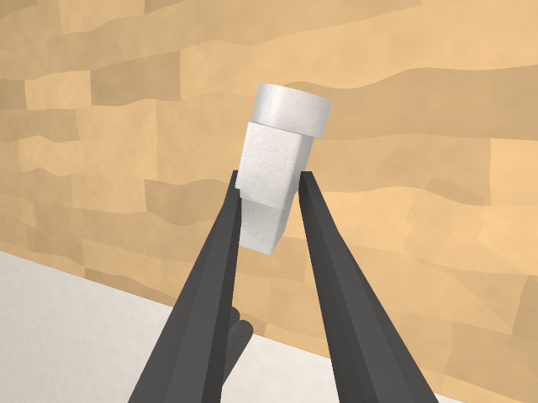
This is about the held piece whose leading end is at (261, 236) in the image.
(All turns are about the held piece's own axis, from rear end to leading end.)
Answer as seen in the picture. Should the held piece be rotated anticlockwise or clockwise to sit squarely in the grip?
Anticlockwise

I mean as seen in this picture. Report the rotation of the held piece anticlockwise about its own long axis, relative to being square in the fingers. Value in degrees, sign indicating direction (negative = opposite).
-15.6

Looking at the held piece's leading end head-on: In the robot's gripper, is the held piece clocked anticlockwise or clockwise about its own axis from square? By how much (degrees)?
15.6 degrees anticlockwise
